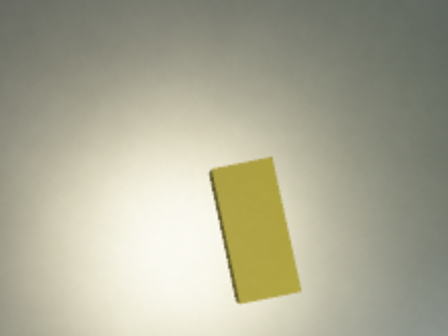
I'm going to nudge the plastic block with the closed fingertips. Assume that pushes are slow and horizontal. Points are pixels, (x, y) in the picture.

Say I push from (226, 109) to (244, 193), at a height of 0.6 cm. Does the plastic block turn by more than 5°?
No
